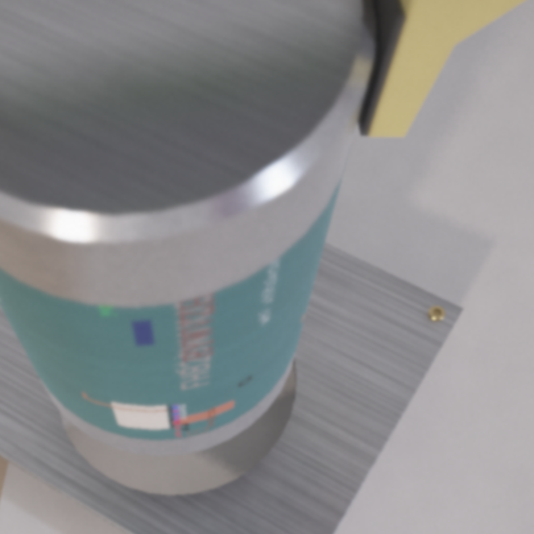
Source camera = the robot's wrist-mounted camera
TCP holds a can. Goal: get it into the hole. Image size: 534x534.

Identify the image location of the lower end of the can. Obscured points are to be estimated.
(164, 334)
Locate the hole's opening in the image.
(174, 377)
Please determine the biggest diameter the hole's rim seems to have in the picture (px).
242 px
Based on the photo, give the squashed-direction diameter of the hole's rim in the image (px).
221 px
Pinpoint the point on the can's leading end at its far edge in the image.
(152, 230)
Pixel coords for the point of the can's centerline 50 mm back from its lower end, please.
(148, 200)
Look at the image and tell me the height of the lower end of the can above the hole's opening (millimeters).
22.0 mm
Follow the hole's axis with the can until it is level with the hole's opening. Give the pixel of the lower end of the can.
(169, 372)
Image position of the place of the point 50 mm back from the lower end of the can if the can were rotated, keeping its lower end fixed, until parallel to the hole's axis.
(147, 200)
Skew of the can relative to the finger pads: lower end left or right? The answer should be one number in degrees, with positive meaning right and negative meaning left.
5
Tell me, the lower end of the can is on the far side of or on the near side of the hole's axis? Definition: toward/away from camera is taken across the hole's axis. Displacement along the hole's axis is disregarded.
far side
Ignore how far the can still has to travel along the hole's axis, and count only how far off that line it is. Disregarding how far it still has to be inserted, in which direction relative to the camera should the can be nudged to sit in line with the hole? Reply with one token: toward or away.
toward
